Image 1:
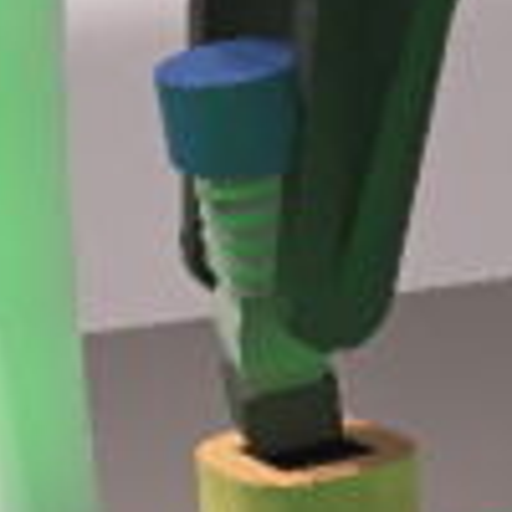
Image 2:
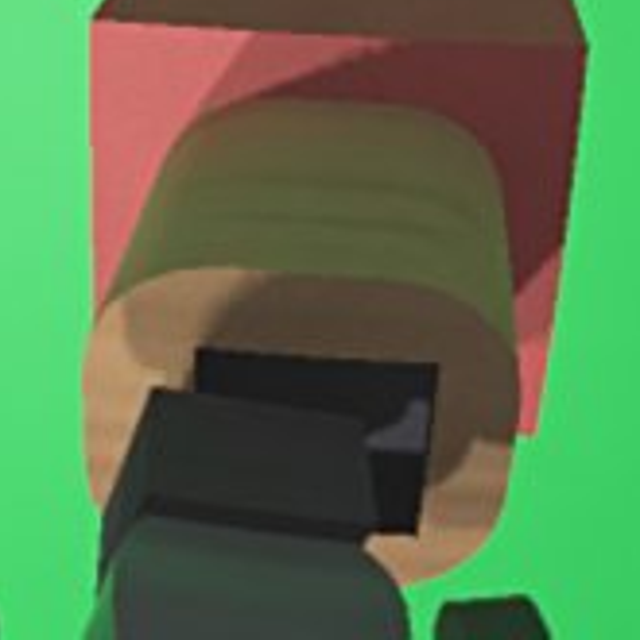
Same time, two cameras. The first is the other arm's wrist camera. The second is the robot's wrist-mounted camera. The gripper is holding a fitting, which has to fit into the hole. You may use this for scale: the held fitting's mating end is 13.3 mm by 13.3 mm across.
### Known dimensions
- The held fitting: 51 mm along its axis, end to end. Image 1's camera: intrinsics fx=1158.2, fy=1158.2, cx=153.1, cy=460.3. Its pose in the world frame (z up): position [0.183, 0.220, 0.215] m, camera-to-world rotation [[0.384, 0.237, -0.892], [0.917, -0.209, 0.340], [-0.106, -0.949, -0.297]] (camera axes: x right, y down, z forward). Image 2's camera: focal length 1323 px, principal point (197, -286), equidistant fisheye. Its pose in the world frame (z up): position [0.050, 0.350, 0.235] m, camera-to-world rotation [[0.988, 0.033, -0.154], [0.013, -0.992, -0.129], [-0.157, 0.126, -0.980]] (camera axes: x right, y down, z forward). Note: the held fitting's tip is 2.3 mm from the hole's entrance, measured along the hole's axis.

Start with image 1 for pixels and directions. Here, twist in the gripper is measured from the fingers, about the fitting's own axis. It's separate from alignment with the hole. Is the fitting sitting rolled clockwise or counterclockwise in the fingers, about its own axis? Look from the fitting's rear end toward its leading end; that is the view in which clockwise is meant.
Clockwise

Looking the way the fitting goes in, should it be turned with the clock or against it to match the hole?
Against it

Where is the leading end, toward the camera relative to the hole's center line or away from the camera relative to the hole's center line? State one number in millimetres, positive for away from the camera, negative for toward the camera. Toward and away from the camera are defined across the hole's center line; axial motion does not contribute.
4

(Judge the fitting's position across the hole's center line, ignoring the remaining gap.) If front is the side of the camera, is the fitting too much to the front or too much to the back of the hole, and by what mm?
Too much to the back, 4 mm.

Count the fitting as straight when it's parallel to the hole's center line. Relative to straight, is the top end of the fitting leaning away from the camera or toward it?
It leans 12 degrees toward the camera.

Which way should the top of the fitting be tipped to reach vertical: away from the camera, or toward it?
away

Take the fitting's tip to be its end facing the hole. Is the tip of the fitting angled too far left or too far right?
Too far right
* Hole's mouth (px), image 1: (305, 449)
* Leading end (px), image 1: (285, 426)
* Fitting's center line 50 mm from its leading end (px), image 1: (229, 67)
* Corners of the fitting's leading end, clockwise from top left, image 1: (232, 418), (315, 397), (341, 435), (253, 457)
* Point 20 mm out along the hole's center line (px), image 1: (295, 307)
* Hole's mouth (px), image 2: (311, 447)
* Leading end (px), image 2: (228, 465)
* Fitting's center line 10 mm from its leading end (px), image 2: (231, 588)
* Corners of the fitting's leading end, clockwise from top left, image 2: (154, 384), (355, 417), (293, 535), (107, 506)
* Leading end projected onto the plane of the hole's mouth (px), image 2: (233, 444)
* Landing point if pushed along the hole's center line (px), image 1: (286, 442)

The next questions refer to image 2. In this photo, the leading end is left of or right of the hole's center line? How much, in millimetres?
Left, 5 mm
